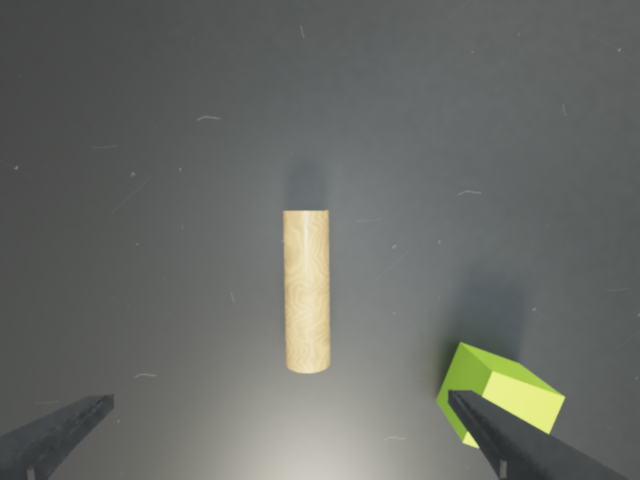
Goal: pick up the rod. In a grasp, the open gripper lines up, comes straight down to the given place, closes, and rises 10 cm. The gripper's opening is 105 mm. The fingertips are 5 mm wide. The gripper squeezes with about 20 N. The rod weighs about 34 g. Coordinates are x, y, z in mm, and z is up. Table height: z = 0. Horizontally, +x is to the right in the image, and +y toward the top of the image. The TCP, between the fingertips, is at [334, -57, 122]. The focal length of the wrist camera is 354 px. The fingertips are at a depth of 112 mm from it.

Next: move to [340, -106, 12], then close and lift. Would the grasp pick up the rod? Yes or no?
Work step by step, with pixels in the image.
Open fingertips: [224, 382] and [388, 380]
Their height above the table: 12 mm
Way in: clear.
Between the pads: nothing. They close 11 mm to the side of it.
Answer: No

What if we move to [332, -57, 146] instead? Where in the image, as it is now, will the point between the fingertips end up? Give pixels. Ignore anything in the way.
[264, 449]

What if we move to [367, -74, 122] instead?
[385, 448]

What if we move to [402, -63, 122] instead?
[494, 416]

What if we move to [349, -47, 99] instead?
[327, 341]
